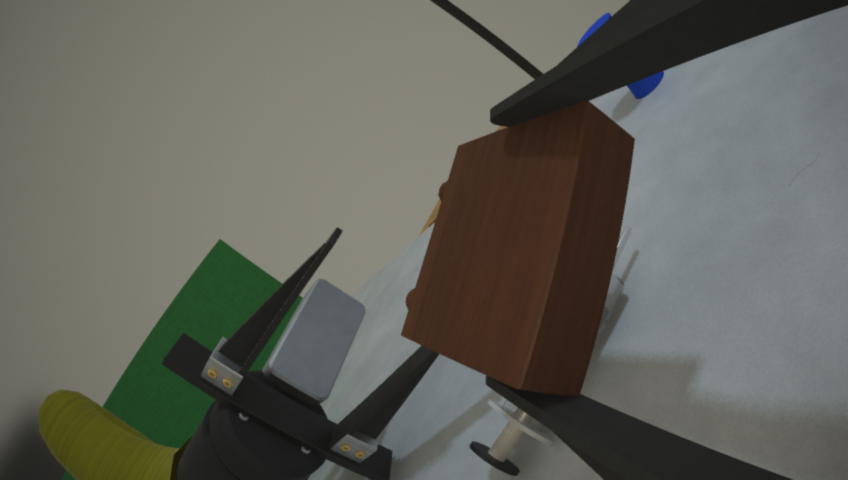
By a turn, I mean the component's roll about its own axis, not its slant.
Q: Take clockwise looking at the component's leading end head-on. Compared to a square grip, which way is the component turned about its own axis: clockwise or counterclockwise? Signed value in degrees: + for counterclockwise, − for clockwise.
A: 18
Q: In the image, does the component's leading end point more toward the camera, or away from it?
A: away
